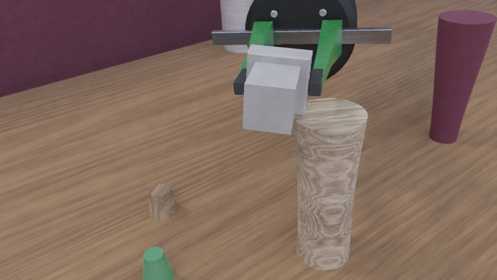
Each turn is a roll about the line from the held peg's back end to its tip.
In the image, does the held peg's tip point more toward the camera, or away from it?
toward
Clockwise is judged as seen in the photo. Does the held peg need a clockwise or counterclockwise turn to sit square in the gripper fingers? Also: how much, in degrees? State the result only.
counterclockwise, 7°
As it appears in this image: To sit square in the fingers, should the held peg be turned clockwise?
no
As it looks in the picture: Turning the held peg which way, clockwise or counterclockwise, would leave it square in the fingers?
counterclockwise
